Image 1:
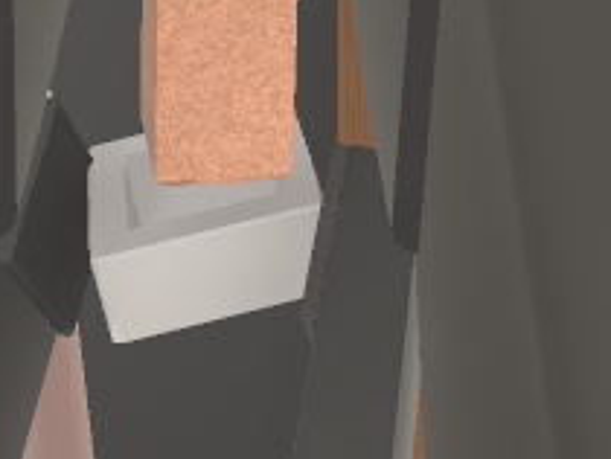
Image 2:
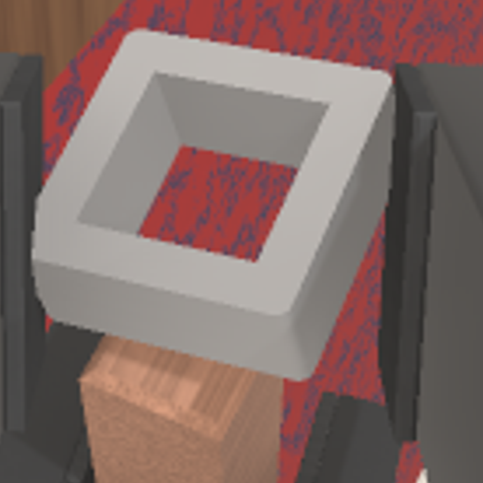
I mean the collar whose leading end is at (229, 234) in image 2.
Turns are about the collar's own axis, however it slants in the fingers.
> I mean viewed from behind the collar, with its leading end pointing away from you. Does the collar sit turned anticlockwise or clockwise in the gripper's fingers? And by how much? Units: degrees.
Clockwise, 22°
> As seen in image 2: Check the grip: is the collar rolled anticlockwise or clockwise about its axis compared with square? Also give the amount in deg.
Clockwise, 22°
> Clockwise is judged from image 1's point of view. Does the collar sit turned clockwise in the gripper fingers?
No
